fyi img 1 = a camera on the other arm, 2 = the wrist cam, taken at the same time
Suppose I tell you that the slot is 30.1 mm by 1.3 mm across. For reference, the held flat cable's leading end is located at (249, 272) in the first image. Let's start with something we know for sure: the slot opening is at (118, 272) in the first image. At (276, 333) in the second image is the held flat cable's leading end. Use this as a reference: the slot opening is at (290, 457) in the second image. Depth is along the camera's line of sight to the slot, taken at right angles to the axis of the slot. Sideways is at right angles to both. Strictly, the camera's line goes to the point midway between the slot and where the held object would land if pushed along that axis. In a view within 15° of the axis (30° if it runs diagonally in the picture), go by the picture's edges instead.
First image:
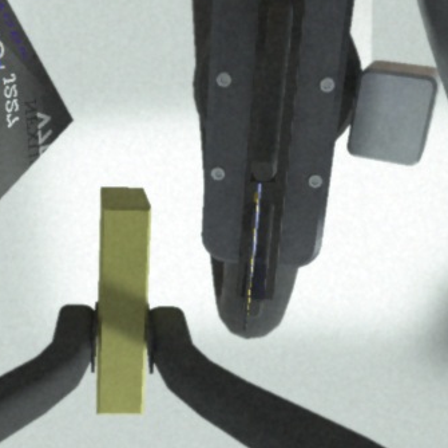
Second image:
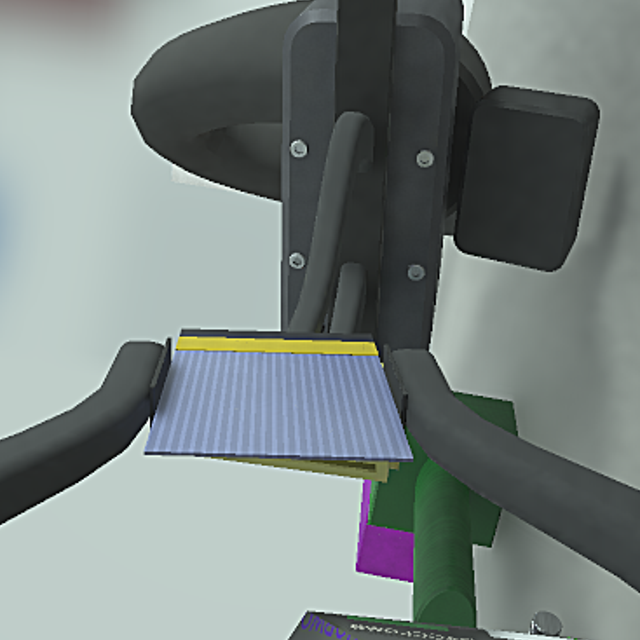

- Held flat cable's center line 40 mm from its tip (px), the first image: (258, 203)
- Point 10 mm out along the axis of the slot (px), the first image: (116, 259)
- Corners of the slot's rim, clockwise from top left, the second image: (206, 442), (375, 465), (375, 471), (207, 448)
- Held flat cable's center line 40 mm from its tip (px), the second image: (278, 439)
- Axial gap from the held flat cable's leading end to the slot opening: 5.6 mm
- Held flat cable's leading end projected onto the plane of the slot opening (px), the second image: (284, 315)
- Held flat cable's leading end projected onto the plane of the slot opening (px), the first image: (254, 279)
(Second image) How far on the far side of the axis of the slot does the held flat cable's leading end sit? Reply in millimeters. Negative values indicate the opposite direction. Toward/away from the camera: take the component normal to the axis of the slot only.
-27.2
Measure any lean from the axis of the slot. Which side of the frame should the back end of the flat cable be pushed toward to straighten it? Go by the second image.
Left
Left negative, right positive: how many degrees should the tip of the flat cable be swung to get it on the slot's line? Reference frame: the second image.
8°
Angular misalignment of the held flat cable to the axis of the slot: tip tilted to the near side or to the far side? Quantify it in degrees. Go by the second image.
Far side, 17°
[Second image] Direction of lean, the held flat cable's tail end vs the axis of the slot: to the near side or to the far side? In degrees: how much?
Near side, 17°
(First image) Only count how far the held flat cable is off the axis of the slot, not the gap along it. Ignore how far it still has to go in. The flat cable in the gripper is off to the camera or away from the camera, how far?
Away from the camera, 13.7 mm.
